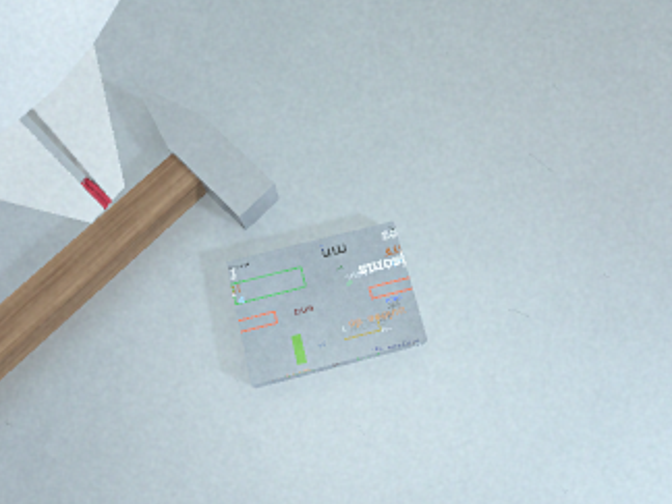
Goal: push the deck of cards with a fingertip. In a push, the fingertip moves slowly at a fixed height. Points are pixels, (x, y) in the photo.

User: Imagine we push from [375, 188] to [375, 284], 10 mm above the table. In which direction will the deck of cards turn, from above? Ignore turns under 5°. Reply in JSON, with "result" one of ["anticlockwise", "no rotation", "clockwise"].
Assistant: {"result": "clockwise"}
